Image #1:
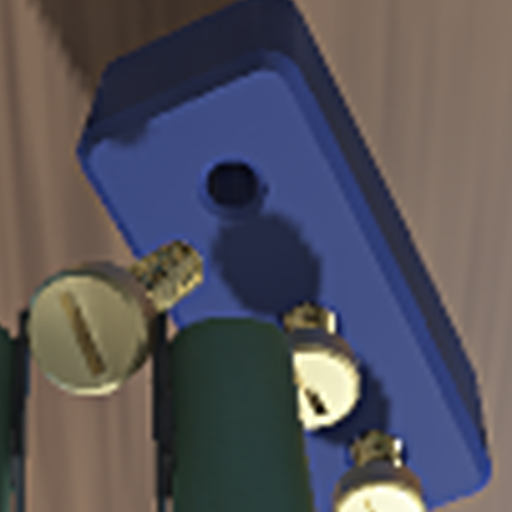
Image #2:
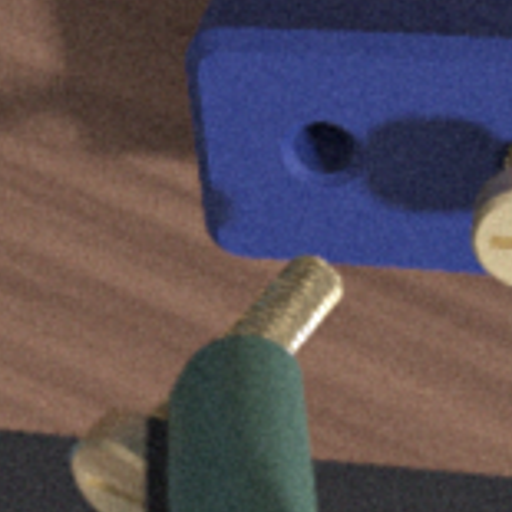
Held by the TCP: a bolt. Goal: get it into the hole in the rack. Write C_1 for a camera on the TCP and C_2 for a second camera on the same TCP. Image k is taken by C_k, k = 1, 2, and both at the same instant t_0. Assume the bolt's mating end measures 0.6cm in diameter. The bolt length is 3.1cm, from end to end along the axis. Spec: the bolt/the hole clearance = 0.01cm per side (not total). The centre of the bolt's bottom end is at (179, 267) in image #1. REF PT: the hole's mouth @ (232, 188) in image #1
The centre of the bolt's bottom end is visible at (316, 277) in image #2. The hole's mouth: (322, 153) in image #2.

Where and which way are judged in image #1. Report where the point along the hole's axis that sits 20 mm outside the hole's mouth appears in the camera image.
(223, 277)
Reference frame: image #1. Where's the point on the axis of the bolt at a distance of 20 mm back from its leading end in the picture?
(122, 306)
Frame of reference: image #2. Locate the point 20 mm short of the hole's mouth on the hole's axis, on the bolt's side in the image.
(287, 279)
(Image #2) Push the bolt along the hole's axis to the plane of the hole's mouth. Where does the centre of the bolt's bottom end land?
(335, 206)
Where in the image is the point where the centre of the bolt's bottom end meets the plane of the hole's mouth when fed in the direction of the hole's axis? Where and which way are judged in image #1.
(187, 216)
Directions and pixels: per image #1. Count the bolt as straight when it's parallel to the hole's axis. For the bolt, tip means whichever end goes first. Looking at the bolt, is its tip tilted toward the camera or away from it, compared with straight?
away
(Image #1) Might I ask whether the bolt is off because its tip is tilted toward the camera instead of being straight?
No
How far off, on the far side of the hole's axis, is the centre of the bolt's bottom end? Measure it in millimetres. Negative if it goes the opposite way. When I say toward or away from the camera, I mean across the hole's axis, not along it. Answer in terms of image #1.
4
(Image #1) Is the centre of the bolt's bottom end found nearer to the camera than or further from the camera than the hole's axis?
Further
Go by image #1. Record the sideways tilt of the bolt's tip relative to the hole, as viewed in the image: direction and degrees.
Right, 13°
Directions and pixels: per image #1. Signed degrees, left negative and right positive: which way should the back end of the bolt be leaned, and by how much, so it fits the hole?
+13°
